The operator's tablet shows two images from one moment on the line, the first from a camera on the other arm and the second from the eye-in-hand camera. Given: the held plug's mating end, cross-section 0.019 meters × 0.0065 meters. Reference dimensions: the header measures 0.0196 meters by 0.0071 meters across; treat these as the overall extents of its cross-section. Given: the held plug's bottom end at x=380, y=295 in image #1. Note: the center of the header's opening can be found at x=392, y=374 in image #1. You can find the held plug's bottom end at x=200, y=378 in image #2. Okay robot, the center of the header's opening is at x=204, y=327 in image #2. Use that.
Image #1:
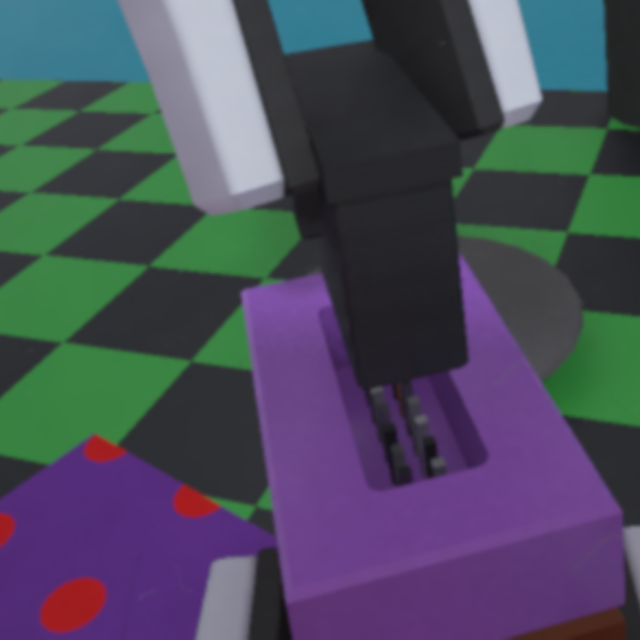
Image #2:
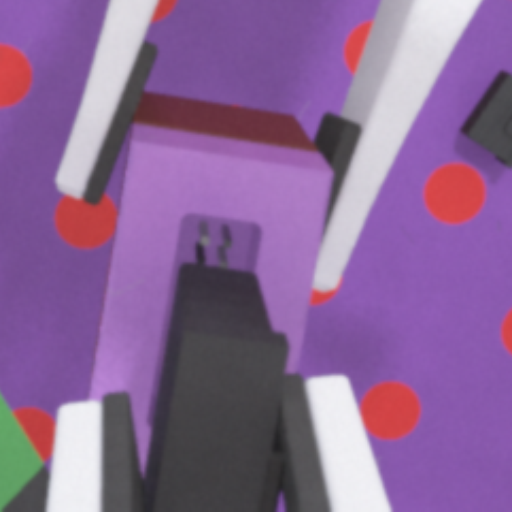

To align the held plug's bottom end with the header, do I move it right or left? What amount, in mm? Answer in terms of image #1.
Right, 0.1 mm
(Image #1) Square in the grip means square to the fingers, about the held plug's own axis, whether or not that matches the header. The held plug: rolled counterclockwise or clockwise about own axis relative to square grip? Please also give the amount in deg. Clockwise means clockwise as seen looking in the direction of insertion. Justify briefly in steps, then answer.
Across its leading end, its midline runs from x=331, y=306 to x=428, y=285
Square in the fingers, that would run from x=335, y=312 to x=424, y=279
So it's rolled about 15° clockwise
Answer: Clockwise, 15°
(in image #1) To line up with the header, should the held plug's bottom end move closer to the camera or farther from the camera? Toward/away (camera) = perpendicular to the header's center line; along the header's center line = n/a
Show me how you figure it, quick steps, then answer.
Image #1: leading end at x=380, y=295, header at x=392, y=374
Image #2: leading end at x=200, y=378, header at x=204, y=327
Let g be the gap along the axis, d the offset away from image #1's camera, and s the offset to the right in image #1
s ≈ -0.1 mm
In image #1 it looks 5.0 mm out along the axis: 0.81 g + 0.59 d = 5.0
In image #2 it looks 3.8 mm out along the axis: 0.43 g + 0.82 d - 0.37 s = 3.8
Solving: g = 4.6 mm, d = 2.2 mm
Answer: Closer
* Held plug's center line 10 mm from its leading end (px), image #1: x=362, y=155
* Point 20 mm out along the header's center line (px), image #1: x=355, y=83
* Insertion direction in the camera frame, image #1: [0.10, 0.93, 0.35]
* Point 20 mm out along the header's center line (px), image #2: x=220, y=469
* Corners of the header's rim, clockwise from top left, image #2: x=182, y=211, x=263, y=223, x=225, y=440, x=145, y=429
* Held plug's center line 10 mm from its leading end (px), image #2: x=207, y=450
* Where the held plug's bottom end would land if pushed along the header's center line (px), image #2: x=197, y=350
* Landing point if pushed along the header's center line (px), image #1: x=388, y=355
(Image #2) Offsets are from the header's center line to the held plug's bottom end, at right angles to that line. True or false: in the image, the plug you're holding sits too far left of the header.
True
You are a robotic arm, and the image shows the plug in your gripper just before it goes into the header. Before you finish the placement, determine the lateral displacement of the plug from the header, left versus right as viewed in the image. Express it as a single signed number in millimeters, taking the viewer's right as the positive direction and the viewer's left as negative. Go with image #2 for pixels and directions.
-0.8 mm
